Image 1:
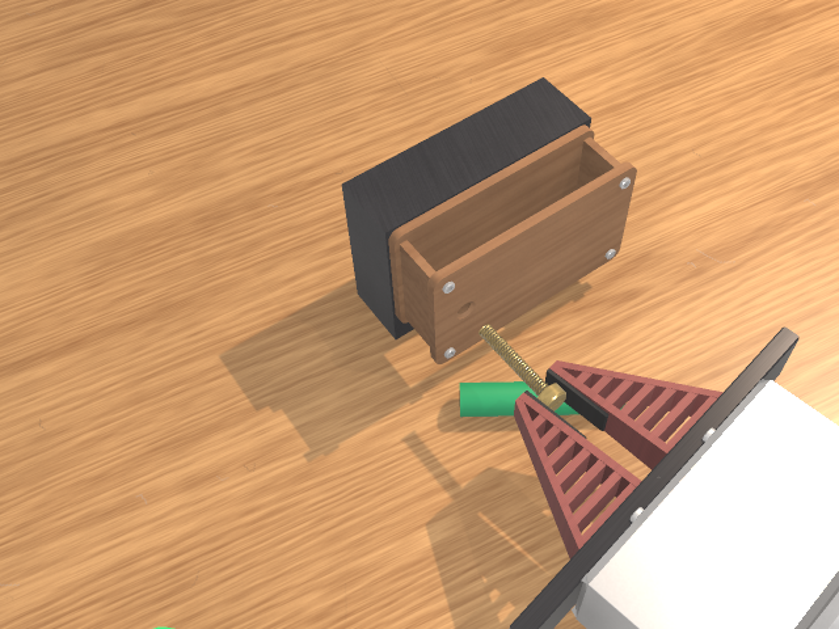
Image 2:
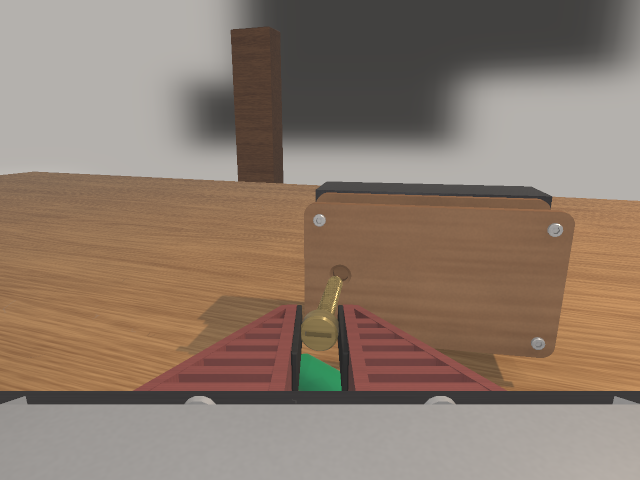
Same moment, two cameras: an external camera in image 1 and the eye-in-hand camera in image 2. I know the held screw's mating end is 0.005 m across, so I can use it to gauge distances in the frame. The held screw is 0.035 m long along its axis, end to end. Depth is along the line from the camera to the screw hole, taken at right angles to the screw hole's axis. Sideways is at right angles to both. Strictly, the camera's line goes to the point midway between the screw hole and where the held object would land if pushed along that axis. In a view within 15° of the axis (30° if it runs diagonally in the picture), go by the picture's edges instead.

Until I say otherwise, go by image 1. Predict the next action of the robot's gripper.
Move the held screw 1.0 mm away from the viewer. Then push it straight in.
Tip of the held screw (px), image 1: (484, 329)
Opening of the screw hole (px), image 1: (466, 310)
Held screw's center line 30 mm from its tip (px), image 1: (544, 392)
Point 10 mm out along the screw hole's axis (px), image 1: (484, 330)
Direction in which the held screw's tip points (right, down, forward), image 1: [-0.60, -0.65, 0.48]
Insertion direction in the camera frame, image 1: [-0.57, -0.66, 0.49]
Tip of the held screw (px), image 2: (335, 282)
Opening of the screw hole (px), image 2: (340, 275)
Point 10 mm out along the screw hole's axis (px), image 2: (335, 285)
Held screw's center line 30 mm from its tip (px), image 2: (321, 324)
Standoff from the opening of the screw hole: 10.2 mm
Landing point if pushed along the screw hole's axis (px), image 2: (339, 272)
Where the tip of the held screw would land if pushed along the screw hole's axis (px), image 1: (465, 308)

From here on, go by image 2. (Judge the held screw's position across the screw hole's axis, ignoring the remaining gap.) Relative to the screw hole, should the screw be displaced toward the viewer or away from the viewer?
Away from the viewer

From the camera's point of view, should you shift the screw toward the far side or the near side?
The far side
